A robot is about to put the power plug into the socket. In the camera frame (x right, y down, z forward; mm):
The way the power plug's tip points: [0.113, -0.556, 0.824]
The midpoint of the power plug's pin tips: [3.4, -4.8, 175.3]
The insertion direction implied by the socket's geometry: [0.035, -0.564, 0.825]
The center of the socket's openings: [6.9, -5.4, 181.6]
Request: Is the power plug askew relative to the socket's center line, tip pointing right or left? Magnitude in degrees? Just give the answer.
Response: 4.5° right

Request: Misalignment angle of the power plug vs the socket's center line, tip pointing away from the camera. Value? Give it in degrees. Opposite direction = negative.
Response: 0.4

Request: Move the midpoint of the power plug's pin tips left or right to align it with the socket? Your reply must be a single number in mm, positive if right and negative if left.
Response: 3.3

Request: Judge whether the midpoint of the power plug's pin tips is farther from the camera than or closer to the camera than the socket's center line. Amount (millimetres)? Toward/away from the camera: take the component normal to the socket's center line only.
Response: 3.1 mm closer
